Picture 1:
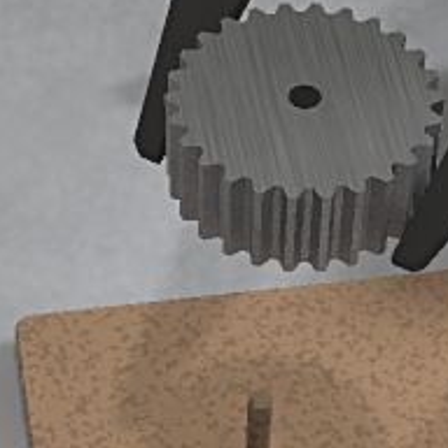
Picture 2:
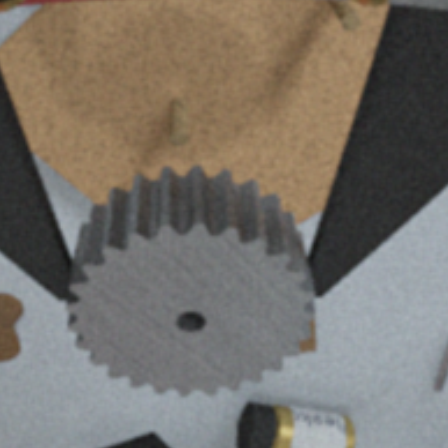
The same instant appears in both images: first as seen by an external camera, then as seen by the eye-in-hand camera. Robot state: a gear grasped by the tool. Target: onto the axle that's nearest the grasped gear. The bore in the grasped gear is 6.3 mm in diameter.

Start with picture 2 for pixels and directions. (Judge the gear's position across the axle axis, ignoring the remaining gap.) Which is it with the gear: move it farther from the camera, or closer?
Move it farther from the camera, 6.0 mm.

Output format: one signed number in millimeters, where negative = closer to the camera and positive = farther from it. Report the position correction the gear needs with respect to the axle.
6.0

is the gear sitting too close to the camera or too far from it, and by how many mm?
too close to the camera, 6.0 mm

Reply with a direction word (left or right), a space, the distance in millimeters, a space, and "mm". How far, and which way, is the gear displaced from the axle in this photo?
right 2.5 mm
